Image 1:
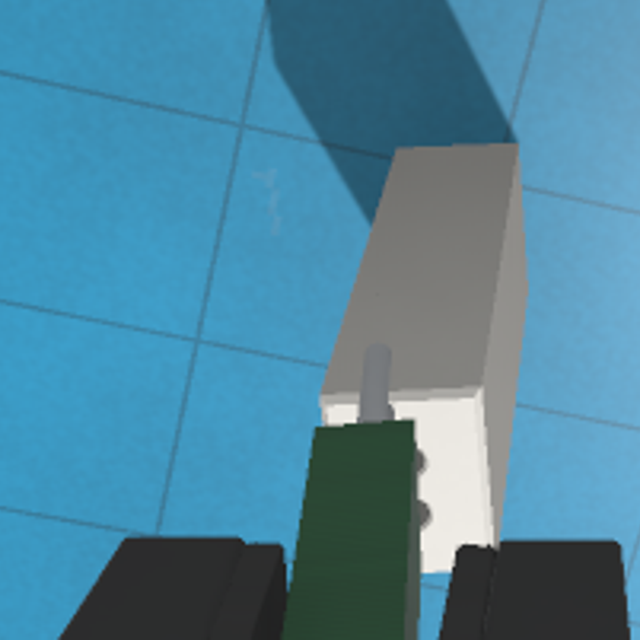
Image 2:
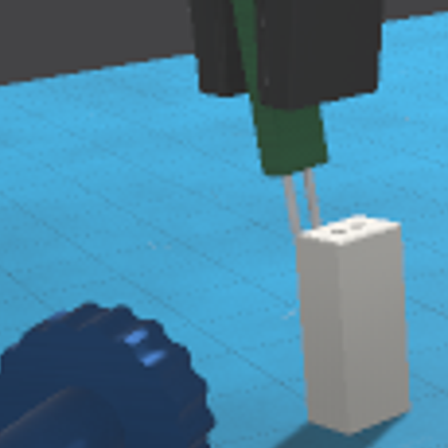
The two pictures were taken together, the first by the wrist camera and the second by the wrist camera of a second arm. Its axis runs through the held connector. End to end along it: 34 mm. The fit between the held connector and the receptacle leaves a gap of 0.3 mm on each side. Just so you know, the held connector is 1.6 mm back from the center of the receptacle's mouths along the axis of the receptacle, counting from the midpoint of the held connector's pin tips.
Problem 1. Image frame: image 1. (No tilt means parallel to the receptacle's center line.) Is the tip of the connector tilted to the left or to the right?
The tip is tilted to the left.
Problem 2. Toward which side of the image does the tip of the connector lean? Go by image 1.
Left
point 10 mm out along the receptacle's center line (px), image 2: (343, 157)
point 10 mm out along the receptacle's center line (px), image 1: (379, 633)
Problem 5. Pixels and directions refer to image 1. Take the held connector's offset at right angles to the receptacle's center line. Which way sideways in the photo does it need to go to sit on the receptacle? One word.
right
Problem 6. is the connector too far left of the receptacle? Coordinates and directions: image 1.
yes
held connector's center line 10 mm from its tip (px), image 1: (367, 513)
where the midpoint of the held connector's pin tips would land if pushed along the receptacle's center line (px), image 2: (307, 242)
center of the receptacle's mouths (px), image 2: (347, 228)
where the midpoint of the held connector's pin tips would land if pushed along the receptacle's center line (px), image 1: (384, 364)
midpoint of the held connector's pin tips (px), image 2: (307, 231)
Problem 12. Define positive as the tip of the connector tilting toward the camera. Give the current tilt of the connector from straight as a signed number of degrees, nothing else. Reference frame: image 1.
-4
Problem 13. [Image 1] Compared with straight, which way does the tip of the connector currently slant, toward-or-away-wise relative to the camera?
Away from the camera
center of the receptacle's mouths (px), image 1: (408, 489)
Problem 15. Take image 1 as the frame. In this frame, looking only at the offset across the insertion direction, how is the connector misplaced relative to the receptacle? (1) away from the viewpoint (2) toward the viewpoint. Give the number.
2
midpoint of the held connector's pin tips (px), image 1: (379, 383)
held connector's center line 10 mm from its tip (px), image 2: (294, 159)
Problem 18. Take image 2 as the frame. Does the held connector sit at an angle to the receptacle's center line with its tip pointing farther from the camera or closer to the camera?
closer
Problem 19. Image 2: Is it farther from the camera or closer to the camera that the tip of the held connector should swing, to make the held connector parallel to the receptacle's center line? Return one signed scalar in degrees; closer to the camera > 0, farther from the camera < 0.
-3
